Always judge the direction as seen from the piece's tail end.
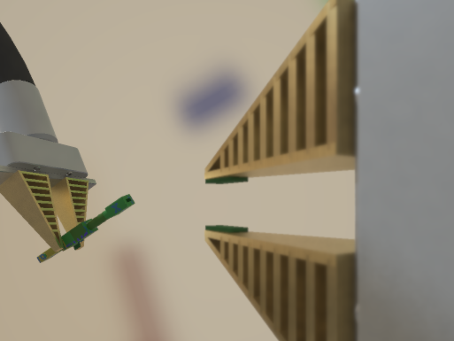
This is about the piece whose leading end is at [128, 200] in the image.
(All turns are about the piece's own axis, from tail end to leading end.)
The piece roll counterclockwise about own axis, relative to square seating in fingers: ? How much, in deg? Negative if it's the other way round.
-17
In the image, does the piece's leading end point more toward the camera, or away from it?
Toward
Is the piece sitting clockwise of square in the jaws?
Yes
